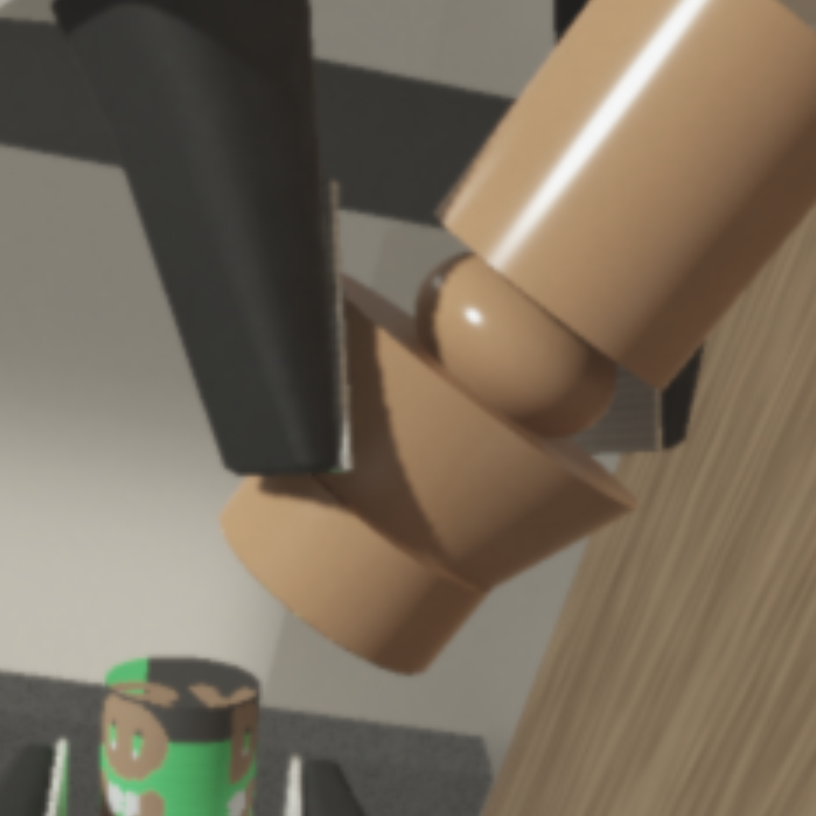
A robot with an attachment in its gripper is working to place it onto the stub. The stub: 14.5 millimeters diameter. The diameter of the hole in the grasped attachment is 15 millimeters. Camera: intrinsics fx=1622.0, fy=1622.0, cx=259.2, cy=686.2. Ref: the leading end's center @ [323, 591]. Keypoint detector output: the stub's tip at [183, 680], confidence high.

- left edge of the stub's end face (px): [105, 674]
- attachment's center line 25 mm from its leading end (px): [488, 379]
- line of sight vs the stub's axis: 71.1°
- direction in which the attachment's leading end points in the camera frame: [-0.58, 0.74, 0.33]
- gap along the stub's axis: 8 mm
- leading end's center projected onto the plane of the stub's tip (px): [316, 668]
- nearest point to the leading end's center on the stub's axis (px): [188, 600]
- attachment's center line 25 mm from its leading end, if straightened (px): [346, 324]
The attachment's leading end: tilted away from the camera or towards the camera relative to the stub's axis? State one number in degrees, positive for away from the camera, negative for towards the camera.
3.9
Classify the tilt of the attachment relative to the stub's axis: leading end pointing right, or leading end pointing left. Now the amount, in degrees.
31.7° left
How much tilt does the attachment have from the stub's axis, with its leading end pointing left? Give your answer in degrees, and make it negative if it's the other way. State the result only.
31.7
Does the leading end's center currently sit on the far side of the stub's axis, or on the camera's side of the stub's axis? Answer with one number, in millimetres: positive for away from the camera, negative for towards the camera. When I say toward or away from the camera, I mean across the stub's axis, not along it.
6
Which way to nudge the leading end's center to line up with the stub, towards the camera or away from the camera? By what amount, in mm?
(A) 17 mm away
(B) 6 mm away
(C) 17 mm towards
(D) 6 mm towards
D
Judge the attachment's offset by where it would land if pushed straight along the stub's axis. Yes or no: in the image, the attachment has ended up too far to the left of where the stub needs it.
No
